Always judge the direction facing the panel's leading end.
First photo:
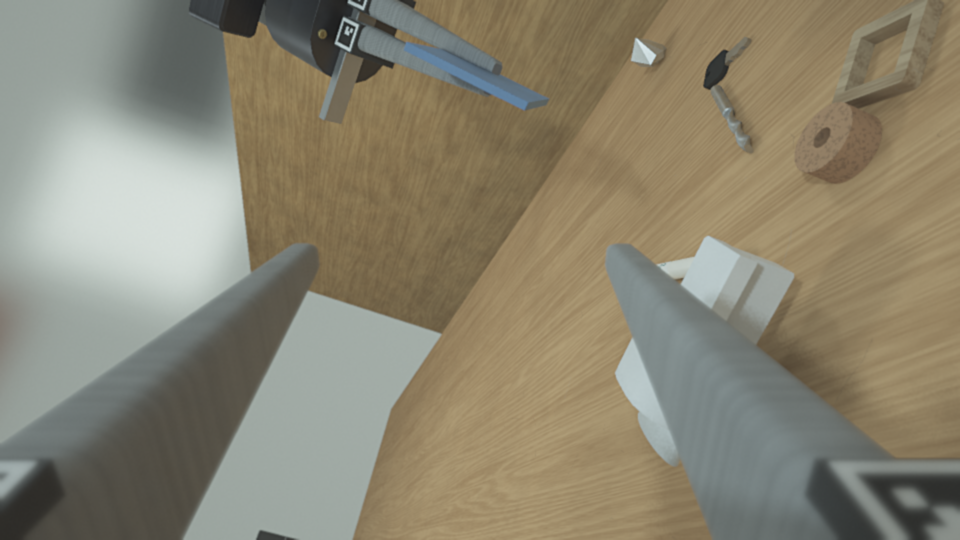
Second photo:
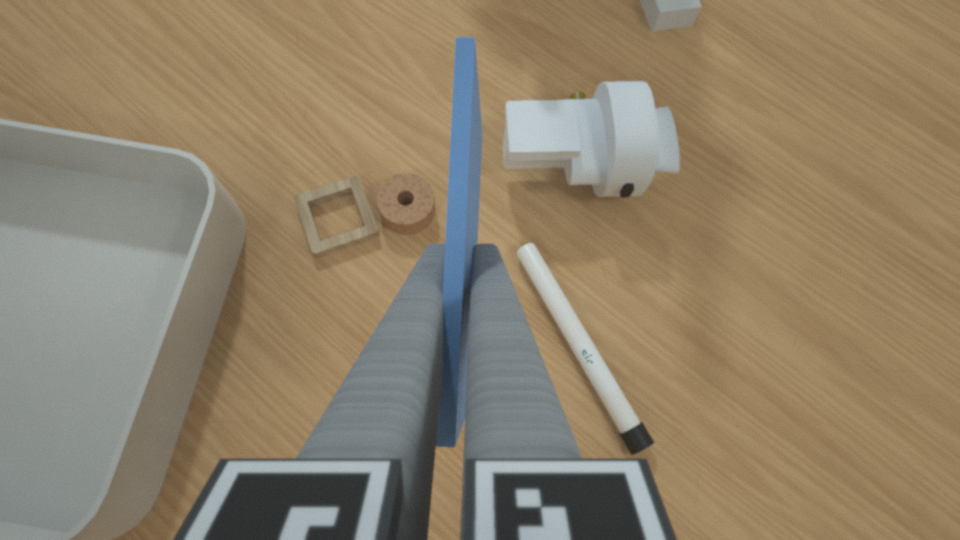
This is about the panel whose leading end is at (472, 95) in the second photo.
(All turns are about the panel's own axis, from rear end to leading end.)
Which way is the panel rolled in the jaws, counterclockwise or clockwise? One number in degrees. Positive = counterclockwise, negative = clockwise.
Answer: -2
